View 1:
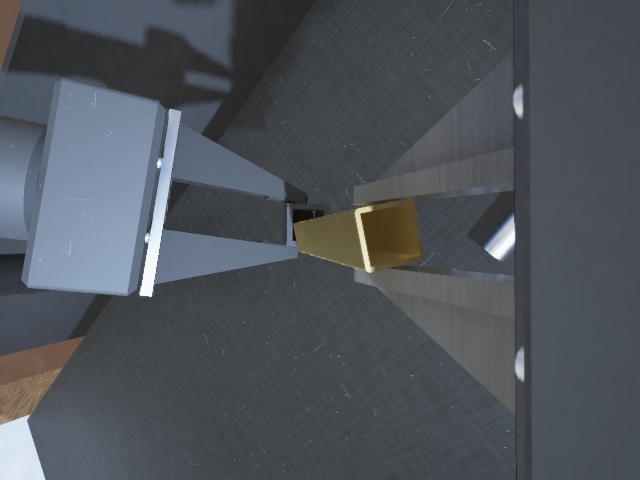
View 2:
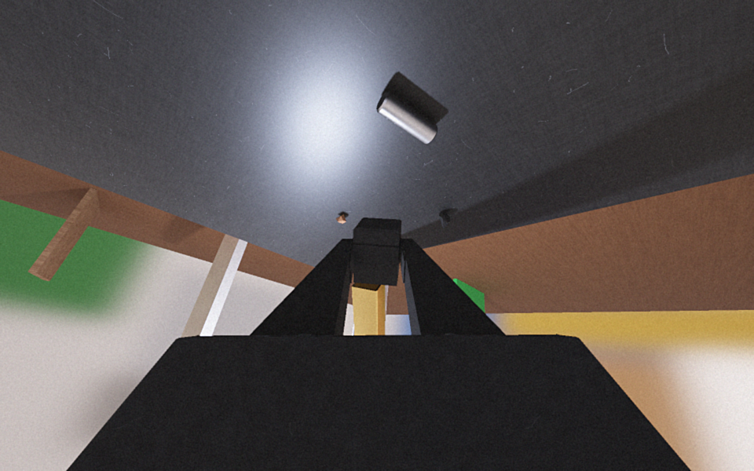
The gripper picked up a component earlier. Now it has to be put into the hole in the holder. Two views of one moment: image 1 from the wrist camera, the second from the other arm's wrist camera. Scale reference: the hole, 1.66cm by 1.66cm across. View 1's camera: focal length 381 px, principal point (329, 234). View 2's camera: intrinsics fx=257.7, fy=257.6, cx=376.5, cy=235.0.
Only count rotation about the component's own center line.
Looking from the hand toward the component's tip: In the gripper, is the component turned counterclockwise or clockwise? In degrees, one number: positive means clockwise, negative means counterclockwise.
-11
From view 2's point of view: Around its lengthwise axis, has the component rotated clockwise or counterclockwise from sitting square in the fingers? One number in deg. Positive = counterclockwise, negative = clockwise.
-11
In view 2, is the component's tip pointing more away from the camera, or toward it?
toward
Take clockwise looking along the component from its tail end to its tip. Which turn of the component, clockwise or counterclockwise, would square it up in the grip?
clockwise
